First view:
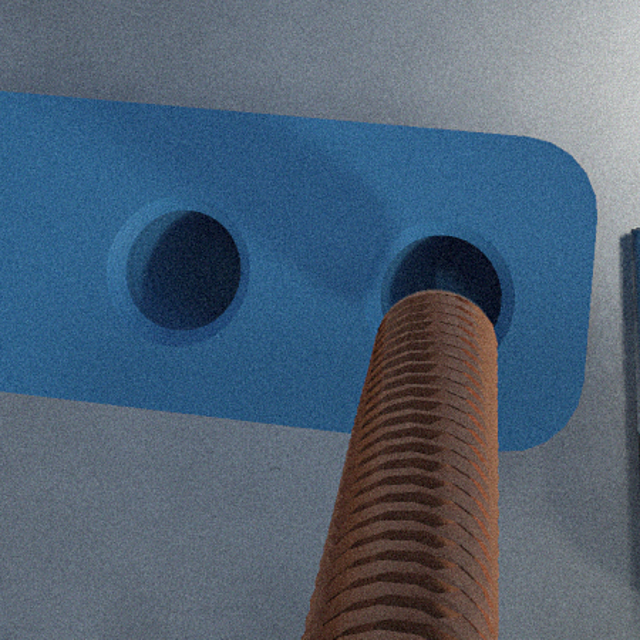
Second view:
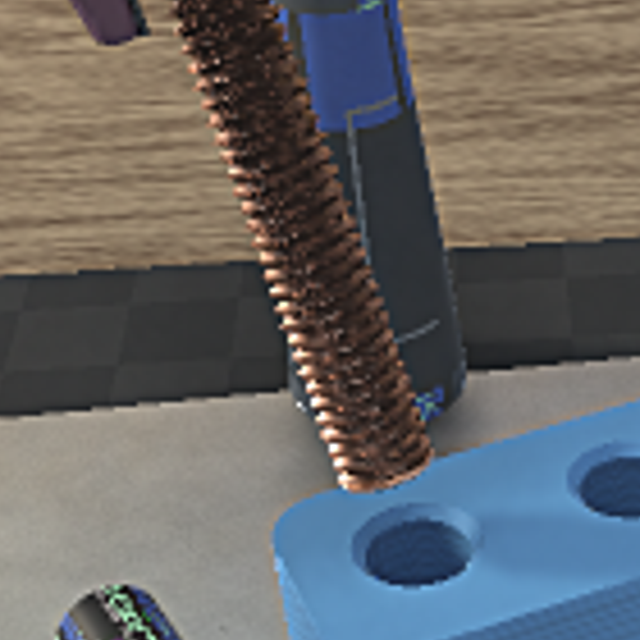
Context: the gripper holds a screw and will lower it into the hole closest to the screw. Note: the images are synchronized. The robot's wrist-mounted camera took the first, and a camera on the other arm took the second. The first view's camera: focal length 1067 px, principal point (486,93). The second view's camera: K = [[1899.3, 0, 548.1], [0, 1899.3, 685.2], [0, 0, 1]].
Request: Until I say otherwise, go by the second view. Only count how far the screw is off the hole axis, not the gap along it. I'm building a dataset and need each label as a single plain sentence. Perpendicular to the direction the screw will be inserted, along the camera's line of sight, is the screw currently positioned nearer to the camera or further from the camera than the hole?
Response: It is positioned further from the camera.
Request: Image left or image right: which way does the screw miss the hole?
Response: Image left
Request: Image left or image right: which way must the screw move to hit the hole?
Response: Image right
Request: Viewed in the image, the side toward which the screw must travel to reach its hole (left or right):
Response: Right
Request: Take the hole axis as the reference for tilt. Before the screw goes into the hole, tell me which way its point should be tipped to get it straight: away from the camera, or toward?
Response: Away
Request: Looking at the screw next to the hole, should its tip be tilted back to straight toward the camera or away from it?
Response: Its tip should be tilted back away from the camera.
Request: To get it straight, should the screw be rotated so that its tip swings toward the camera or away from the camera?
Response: Away from the camera
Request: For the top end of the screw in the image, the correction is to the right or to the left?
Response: right
